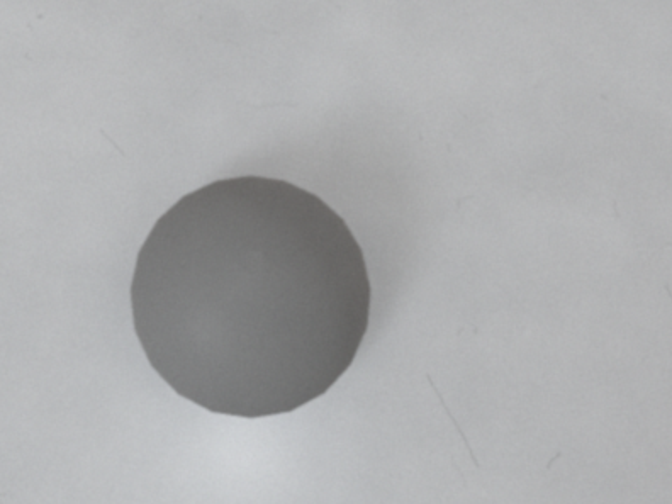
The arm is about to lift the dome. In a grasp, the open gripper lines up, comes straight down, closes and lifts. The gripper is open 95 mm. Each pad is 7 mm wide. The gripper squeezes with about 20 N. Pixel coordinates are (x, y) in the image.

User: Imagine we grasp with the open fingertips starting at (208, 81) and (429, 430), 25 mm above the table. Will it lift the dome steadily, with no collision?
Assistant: No
